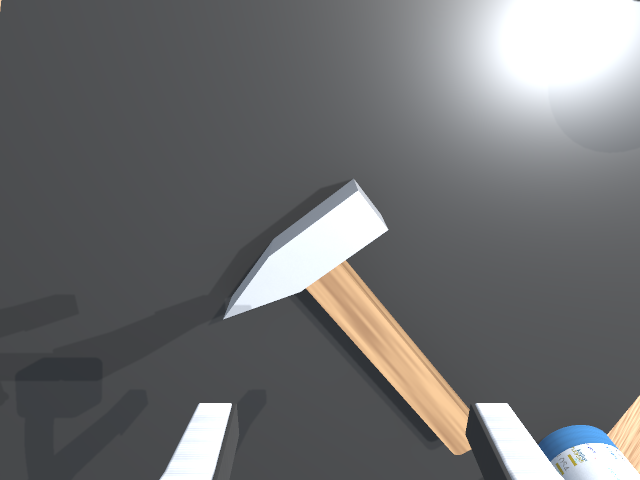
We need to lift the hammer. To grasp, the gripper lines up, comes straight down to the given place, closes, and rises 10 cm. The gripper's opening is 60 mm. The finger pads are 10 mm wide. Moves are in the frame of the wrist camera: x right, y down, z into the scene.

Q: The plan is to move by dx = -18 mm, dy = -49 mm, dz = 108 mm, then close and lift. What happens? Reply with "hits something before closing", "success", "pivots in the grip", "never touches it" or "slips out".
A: hits something before closing

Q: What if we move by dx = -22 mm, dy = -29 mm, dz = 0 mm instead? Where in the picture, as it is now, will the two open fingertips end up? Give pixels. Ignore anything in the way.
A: (155, 307) and (384, 307)

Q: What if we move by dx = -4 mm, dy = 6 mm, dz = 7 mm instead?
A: (229, 428) and (445, 428)

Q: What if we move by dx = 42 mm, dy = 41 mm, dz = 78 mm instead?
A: (366, 434) and (499, 434)

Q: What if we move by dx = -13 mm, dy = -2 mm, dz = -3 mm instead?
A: (186, 414) and (422, 413)

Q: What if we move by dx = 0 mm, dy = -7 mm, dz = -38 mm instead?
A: (193, 473) and (548, 473)

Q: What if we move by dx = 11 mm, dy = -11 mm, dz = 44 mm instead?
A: (291, 336) and (453, 336)

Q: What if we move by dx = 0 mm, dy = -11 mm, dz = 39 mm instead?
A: (260, 339) and (428, 339)

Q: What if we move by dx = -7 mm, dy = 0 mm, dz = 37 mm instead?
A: (240, 373) and (411, 373)
